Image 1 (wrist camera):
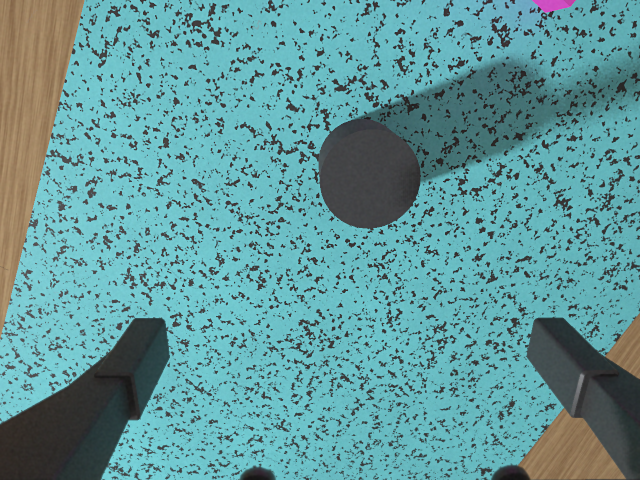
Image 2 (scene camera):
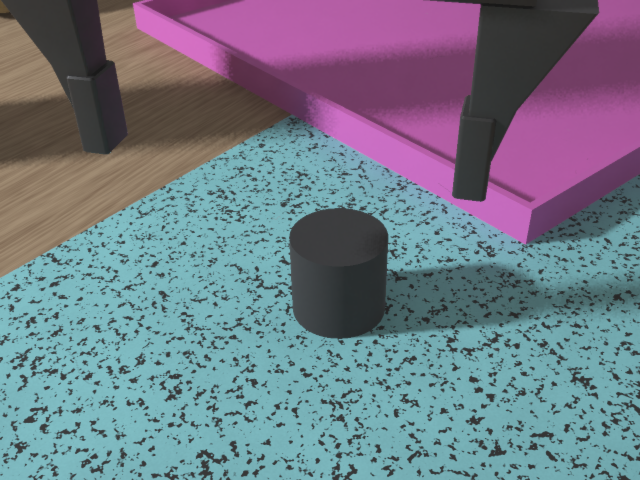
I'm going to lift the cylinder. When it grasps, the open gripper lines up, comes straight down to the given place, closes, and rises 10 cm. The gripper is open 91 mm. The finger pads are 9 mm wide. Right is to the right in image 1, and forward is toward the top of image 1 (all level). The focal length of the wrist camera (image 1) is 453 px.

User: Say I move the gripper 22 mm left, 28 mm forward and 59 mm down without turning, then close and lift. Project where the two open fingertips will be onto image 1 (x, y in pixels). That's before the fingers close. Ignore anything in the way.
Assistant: (146, 176) and (405, 177)

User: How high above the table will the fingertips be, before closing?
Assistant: 14 mm

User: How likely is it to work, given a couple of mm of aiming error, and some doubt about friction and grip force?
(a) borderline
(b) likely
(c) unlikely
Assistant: a
